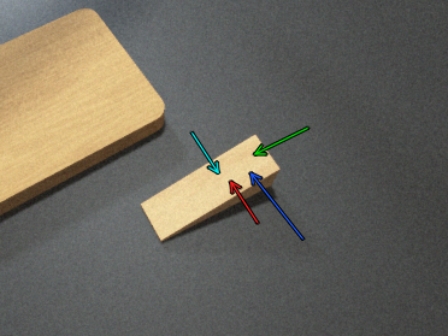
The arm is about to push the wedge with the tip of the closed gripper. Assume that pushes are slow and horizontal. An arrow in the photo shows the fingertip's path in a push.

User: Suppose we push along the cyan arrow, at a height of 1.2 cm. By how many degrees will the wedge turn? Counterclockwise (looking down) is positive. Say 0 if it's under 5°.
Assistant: 0
